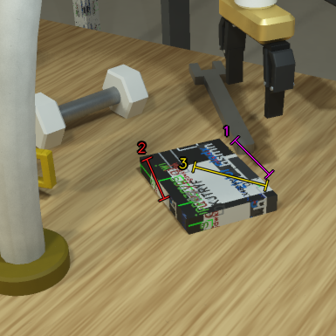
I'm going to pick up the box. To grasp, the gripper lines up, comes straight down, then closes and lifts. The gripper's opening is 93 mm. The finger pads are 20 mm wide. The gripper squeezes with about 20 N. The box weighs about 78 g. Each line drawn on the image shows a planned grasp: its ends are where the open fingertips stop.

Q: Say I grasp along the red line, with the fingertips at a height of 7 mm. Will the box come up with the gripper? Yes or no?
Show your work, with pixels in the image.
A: Open fingertips: (146, 159) and (164, 198)
Way in: a finger hits the box at (173, 190).
Answer: No
